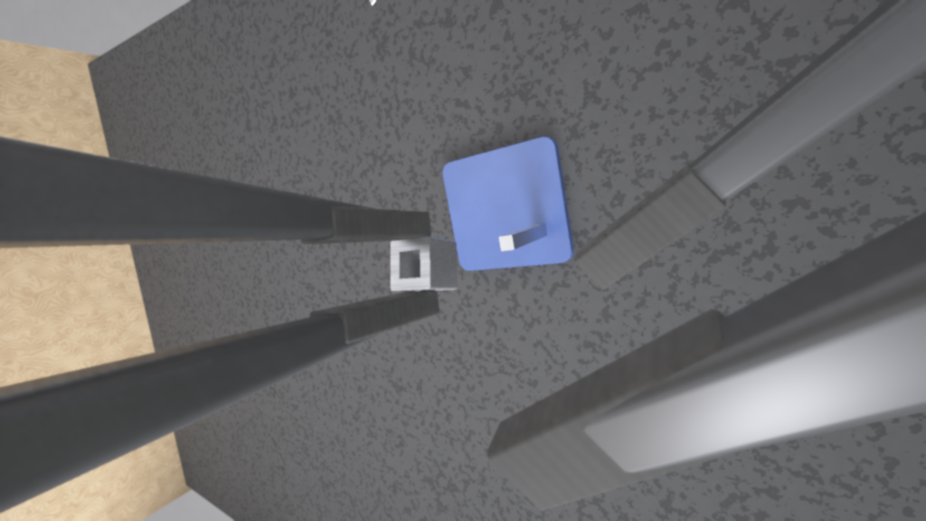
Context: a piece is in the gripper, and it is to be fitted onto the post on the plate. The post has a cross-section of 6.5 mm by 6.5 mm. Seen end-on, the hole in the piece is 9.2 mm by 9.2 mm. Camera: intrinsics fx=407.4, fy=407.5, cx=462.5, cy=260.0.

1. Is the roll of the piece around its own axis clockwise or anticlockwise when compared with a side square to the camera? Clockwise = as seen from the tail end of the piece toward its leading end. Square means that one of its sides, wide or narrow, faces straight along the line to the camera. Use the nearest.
Anticlockwise
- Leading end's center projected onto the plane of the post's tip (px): (496, 245)
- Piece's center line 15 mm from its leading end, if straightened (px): (411, 276)
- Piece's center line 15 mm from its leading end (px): (410, 264)
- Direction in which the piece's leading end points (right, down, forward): [0.55, 0.06, 0.83]
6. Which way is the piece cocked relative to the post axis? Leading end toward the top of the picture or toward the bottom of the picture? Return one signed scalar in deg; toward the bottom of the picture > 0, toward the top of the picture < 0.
+15
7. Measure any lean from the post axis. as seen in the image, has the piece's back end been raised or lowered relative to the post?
it's been raised.
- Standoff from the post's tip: 44.9 mm
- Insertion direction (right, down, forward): [0.54, -0.20, 0.82]
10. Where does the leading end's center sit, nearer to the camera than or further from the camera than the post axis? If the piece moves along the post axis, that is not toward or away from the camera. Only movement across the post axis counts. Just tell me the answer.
Further
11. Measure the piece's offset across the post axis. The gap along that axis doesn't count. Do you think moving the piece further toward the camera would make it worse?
No
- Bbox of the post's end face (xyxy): [498, 235, 514, 251]
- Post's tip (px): (506, 243)
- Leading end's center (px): (438, 266)
